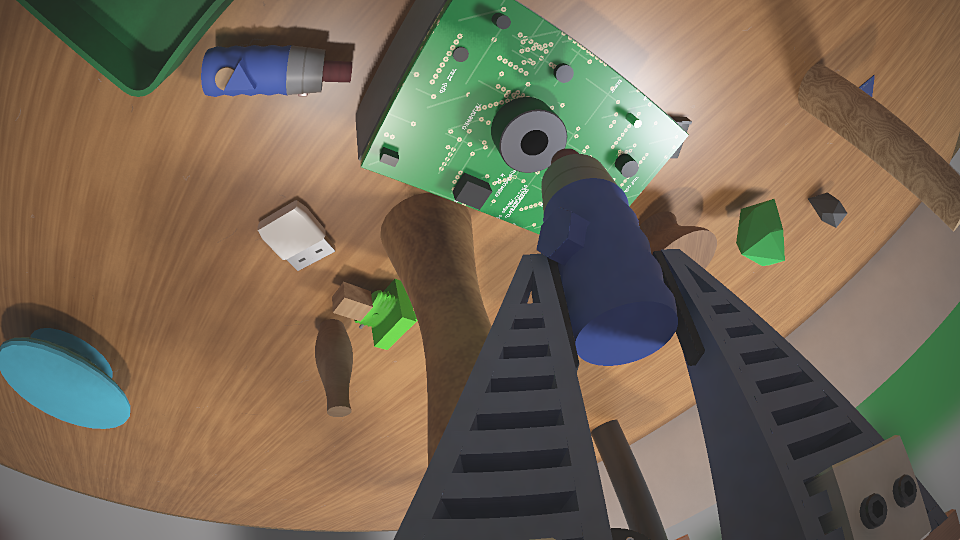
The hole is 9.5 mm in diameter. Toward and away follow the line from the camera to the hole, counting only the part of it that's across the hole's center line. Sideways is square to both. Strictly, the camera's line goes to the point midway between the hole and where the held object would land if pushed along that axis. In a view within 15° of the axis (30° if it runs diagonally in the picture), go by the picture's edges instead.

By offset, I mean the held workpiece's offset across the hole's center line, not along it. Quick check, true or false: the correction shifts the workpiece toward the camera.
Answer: False
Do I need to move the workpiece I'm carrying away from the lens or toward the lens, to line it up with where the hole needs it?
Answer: I need to move it away from the lens.
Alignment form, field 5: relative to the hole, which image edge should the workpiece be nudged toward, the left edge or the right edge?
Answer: Left edge
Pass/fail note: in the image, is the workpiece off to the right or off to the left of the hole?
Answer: Off to the right
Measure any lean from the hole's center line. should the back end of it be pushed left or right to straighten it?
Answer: right
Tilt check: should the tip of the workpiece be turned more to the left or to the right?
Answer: left
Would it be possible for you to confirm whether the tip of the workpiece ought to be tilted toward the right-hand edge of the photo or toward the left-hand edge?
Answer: It ought to be tilted toward the left-hand edge.
